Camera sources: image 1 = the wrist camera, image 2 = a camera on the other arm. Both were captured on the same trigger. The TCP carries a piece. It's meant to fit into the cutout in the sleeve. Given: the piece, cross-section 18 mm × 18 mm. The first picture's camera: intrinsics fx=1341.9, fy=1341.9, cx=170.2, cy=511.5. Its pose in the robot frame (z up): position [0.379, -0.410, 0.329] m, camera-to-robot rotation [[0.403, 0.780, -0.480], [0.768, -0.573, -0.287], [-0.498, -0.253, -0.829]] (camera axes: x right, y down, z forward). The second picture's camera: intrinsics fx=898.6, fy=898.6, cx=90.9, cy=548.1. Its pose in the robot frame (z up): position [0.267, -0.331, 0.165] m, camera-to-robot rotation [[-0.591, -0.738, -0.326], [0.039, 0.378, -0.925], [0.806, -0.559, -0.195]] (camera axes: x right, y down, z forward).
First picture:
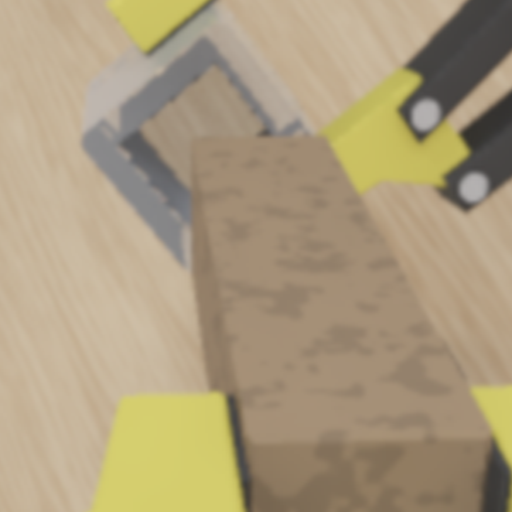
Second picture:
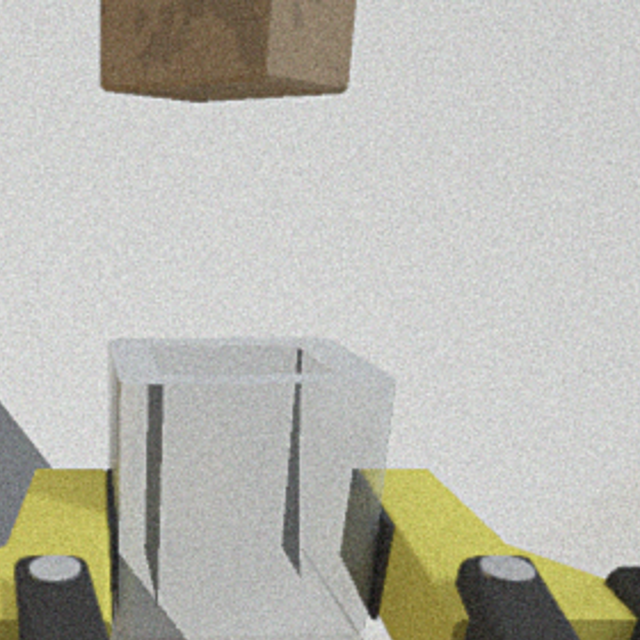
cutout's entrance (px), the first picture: (206, 153)
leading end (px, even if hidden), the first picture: (256, 202)
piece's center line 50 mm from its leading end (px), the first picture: (299, 337)
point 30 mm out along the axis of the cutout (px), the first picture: (218, 209)
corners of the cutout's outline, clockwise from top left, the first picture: (120, 145), (216, 64), (291, 161), (196, 237)
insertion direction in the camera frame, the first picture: [-0.03, -0.48, 0.88]
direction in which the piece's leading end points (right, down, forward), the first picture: [-0.03, -0.48, 0.88]
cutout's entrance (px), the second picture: (236, 357)
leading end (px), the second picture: (225, 93)
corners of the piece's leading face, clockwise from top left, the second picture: (105, 92), (264, 80), (341, 94), (195, 102)
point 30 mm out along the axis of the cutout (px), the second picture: (254, 62)
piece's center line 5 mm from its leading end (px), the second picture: (228, 35)
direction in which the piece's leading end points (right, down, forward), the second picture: [0.00, 0.93, 0.38]
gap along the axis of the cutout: 26.8 mm
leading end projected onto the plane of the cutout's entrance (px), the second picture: (212, 364)
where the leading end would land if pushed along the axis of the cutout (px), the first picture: (240, 153)
